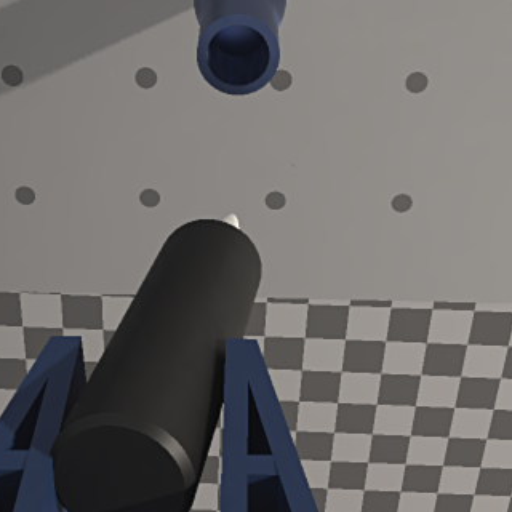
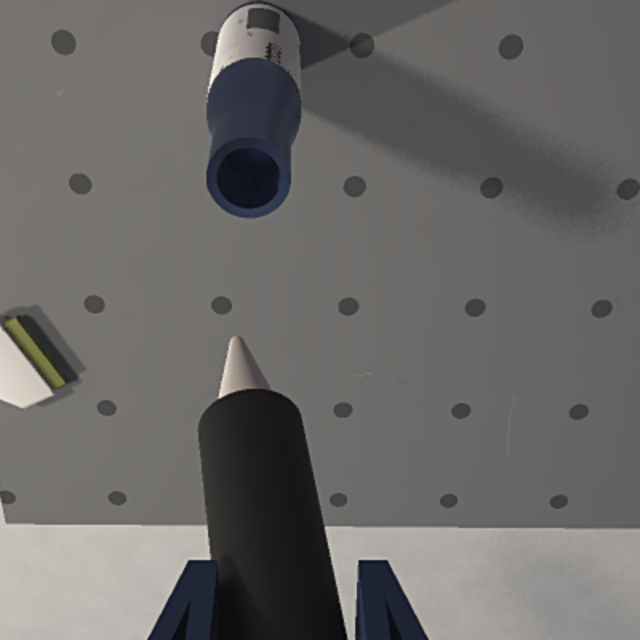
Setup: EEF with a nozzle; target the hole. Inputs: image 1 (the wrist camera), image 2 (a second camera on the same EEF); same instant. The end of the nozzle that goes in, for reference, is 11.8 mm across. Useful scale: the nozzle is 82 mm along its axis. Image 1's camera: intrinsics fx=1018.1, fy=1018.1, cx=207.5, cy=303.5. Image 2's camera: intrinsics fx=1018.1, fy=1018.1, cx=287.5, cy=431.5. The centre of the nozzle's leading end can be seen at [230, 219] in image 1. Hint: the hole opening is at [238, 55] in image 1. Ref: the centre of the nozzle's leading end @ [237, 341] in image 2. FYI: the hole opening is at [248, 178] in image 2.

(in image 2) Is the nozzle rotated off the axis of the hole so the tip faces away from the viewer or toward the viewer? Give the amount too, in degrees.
7.0° toward
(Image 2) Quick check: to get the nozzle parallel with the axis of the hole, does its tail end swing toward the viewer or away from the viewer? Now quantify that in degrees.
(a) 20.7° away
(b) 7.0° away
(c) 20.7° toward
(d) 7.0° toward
d
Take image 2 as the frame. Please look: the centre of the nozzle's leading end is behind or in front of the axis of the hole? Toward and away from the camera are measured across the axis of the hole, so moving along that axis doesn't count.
In front
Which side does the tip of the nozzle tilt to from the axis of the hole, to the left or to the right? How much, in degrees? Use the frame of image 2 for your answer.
8.3° left
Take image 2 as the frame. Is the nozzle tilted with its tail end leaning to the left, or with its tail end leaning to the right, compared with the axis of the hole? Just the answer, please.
Right
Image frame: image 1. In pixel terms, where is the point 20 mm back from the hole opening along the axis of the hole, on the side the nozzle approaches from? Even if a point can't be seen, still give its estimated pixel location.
[237, 86]
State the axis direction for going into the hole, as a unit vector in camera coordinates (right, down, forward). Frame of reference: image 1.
[0.04, -0.55, 0.83]
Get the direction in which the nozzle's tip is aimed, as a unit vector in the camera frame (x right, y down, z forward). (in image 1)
[0.17, -0.43, 0.89]
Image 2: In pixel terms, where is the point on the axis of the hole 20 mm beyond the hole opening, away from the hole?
[245, 214]
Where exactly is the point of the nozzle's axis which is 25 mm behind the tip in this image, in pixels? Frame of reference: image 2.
[252, 441]
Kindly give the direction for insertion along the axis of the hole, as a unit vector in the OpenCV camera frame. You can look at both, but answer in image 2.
[0.00, -0.60, 0.80]
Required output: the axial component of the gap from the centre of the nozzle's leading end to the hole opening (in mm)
78
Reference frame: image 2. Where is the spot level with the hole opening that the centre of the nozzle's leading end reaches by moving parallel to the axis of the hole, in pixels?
[250, 167]
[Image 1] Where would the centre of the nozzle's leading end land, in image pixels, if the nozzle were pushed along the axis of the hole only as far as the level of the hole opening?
[236, 66]
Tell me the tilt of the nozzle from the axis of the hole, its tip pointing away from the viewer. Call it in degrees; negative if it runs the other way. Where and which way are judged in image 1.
7.6
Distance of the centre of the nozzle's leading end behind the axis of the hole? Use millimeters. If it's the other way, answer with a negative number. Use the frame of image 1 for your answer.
3
